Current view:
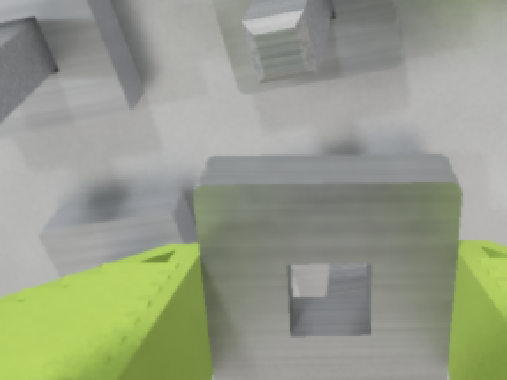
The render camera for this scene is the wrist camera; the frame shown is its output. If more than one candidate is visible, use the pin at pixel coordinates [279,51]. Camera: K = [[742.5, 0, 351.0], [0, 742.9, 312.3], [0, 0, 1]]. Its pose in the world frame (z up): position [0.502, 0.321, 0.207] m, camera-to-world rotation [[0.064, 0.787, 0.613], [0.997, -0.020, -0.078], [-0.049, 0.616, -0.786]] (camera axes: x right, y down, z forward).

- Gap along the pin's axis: 21 mm
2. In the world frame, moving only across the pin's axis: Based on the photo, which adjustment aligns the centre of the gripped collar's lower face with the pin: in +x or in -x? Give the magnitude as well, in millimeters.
22 mm -x
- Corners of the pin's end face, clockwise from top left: [253, 34], [294, 26], [304, 68], [264, 75]
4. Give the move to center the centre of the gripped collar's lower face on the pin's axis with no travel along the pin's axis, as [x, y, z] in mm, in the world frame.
[-21.7, -6.7, 0.0]
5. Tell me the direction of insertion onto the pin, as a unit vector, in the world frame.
[0.00, 0.00, -1.00]
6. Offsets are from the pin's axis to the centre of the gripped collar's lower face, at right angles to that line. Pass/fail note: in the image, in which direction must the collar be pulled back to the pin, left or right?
Left
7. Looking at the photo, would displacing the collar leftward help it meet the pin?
Yes
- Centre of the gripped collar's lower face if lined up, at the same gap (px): [257, 111]
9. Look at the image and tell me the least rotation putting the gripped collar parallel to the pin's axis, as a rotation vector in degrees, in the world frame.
[5, 7, 0]
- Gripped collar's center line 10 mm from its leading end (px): [329, 300]
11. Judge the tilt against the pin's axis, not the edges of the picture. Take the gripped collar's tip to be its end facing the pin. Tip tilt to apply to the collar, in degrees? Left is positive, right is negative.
-2.8°
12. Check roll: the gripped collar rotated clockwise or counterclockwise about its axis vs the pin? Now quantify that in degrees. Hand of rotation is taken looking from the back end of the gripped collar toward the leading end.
11.4° clockwise
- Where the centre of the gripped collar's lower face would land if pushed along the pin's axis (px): [339, 189]
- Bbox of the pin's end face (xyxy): [253, 26, 304, 75]
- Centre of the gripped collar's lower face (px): [329, 263]
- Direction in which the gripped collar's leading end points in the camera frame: [-0.03, -0.51, 0.86]
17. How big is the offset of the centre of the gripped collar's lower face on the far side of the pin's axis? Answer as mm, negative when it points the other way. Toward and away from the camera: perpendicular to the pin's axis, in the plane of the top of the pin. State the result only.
+19
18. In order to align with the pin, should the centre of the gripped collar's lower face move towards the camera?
Yes
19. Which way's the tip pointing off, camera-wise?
Away from the camera.
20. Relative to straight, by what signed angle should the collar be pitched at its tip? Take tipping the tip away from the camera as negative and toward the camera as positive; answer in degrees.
+8.1°
